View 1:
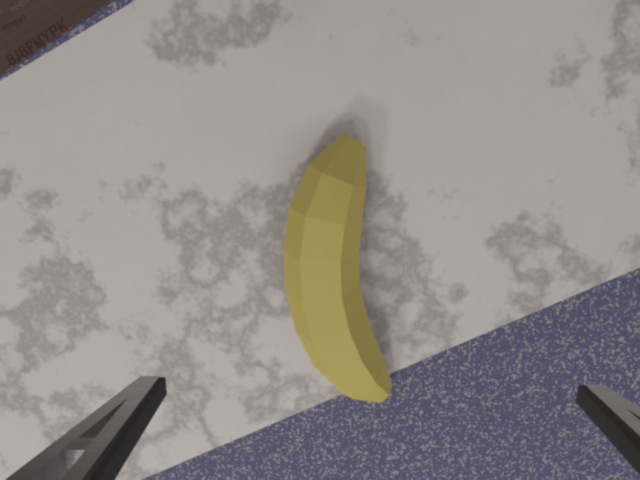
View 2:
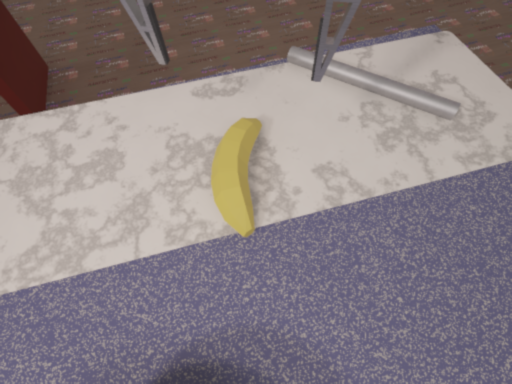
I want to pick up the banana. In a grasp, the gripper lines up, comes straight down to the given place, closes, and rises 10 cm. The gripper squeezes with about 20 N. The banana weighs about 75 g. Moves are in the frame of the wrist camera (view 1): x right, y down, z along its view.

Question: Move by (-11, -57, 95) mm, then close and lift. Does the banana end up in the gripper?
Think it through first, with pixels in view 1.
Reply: Open fingertips: (212, 193) and (432, 195)
Their height above the table: 8 mm
Way in: clear.
The fingers overlap it by 19 mm from their tips.
Width at the pads: 31 mm
Once gripped, the pads press on it about 10° from head-on.
Weight: about 75 g
Center of mass: (333, 285), 42 mm horizontally from the middle of where it's gripped
The pads can hold that.
Answer: Yes

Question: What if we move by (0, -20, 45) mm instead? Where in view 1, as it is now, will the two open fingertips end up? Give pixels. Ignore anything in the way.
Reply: (210, 286) and (501, 290)

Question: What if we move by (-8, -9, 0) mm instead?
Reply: (132, 350) and (541, 357)
